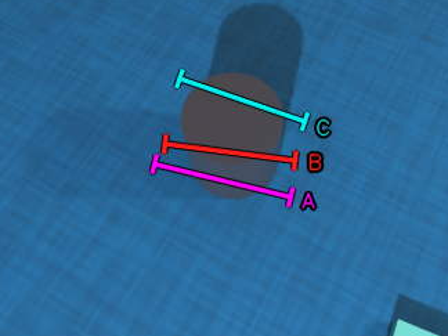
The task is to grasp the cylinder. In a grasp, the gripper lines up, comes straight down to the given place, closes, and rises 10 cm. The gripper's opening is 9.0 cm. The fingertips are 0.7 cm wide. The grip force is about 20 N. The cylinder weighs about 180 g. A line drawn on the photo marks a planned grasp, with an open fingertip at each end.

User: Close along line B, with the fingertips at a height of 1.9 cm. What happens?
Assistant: It's held firmly, and lifts cleanly.
